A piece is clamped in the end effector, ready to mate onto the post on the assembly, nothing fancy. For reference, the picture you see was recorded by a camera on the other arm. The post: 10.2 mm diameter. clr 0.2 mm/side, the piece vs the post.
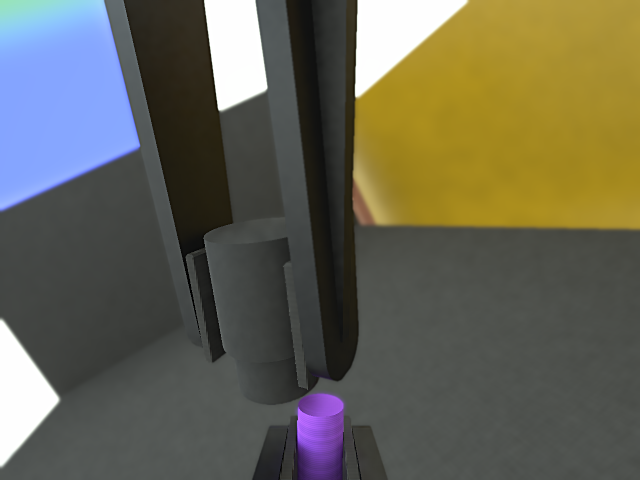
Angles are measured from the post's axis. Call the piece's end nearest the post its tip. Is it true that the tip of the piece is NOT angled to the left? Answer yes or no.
yes
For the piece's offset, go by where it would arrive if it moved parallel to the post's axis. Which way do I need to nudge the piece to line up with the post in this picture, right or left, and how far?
Right, 9.3 mm
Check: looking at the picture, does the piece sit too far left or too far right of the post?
Too far left
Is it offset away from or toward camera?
Away
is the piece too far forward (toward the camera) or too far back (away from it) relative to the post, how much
too far back, 4.9 mm
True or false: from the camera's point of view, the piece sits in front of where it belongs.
False
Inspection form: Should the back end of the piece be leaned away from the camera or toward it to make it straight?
The back end should be leaned 10° away from the camera.
